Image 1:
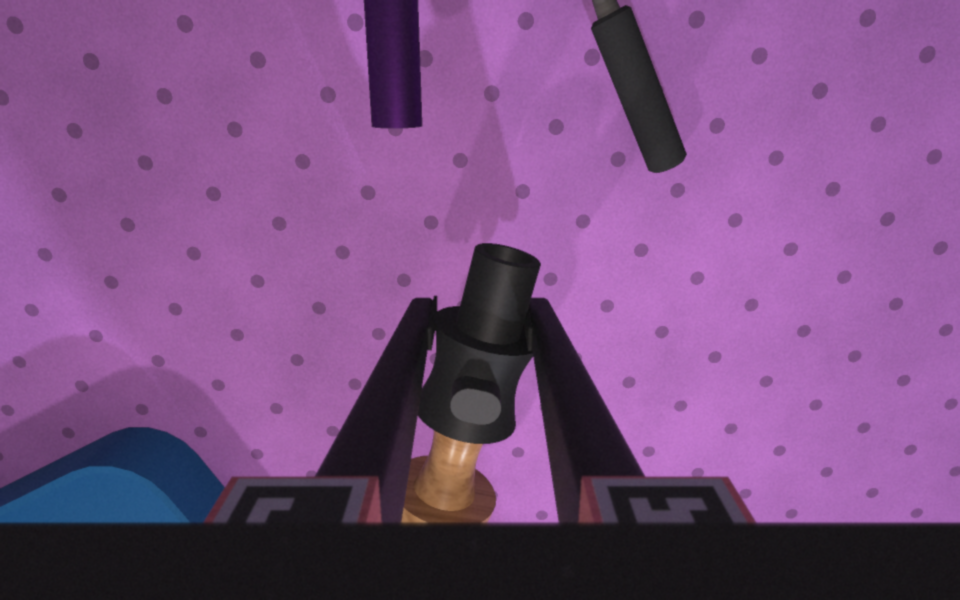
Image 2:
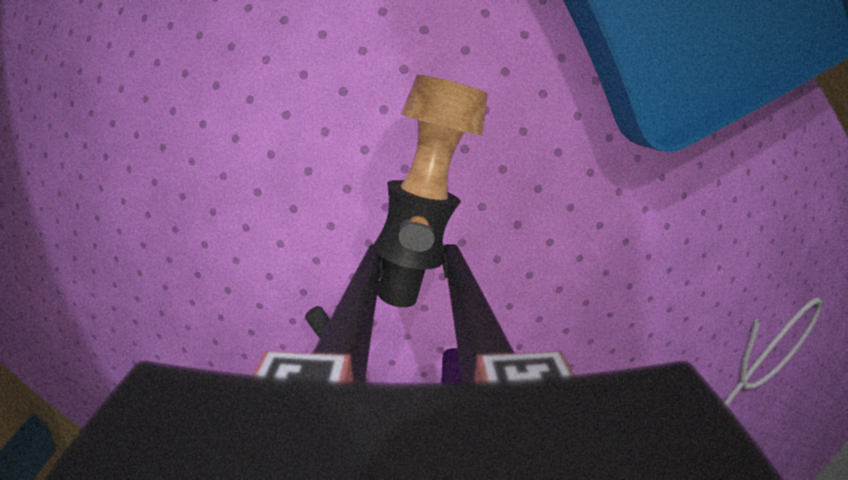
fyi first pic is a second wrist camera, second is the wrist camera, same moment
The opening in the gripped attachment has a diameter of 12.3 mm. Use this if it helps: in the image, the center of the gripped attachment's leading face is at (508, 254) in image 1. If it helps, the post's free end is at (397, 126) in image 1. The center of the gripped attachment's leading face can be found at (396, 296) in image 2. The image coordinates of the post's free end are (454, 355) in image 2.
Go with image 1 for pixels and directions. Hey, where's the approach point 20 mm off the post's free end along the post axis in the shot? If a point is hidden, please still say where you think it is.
(401, 214)
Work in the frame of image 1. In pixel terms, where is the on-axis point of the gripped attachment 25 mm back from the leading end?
(483, 345)
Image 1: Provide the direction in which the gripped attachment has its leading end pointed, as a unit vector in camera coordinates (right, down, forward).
[0.24, -0.91, -0.34]
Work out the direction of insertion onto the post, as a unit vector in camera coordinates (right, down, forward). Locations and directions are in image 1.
[0.00, -0.93, -0.36]
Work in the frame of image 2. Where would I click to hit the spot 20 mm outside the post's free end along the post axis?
(457, 317)
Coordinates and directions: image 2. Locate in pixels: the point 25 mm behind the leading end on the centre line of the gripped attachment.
(411, 241)
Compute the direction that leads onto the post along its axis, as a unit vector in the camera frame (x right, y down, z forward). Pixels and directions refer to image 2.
[0.00, 0.94, 0.35]
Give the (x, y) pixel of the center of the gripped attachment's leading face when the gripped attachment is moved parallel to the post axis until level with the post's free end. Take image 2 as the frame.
(398, 355)
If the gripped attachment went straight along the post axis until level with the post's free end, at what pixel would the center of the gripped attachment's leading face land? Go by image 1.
(510, 126)
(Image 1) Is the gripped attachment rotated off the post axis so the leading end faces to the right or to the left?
right
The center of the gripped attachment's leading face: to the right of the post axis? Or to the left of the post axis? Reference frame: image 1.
right
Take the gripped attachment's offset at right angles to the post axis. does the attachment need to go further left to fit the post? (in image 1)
yes
